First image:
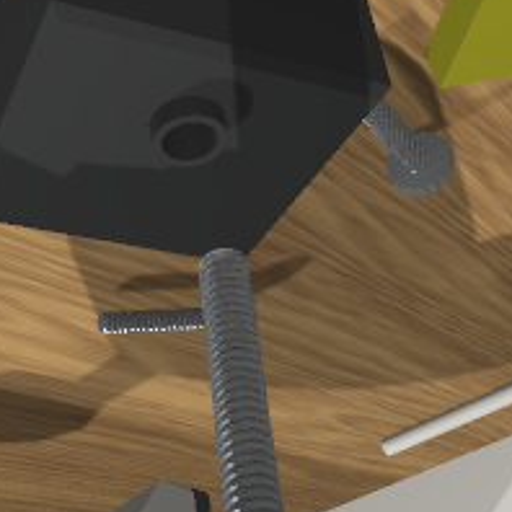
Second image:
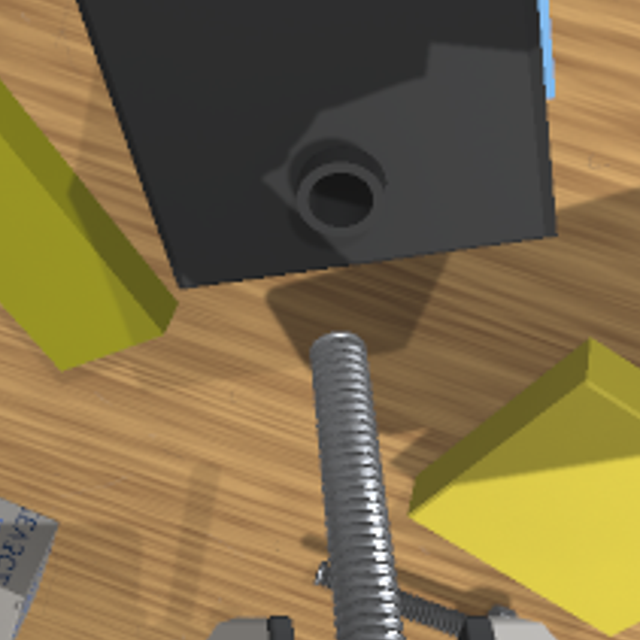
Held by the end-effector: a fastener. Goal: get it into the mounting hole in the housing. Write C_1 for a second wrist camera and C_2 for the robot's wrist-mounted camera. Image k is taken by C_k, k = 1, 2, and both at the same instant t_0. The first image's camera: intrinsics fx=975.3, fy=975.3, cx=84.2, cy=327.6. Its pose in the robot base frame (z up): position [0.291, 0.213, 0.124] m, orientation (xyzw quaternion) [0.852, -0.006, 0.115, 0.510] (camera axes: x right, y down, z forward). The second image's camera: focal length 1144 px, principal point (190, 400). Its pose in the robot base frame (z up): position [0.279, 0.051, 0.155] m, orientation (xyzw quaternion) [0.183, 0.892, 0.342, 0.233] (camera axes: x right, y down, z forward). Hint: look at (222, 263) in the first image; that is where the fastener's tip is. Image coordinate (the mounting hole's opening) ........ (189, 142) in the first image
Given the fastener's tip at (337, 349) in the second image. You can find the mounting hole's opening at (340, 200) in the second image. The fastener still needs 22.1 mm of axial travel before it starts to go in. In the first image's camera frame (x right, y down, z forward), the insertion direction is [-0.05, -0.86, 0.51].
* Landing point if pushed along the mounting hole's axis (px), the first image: (201, 124)
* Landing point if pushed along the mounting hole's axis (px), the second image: (346, 226)
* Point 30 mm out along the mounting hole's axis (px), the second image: (327, 374)
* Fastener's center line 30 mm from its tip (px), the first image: (250, 481)
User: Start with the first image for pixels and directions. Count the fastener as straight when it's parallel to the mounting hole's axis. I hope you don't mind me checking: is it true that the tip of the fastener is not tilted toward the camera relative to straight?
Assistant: Yes
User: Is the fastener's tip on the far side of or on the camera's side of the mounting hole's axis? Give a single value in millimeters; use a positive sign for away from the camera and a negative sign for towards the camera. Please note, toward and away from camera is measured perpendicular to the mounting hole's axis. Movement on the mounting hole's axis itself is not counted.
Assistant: -3
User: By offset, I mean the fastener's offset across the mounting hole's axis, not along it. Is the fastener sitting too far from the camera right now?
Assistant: No
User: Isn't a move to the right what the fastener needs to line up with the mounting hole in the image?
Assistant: No
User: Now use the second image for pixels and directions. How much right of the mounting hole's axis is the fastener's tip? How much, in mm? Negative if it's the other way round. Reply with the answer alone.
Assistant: 1
